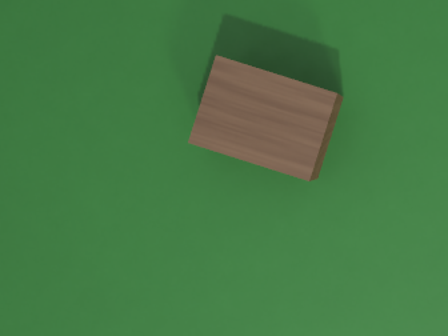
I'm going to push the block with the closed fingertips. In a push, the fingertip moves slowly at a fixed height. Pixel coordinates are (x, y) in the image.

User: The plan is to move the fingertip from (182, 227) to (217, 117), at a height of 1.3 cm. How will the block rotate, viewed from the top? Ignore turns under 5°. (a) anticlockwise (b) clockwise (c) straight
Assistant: b
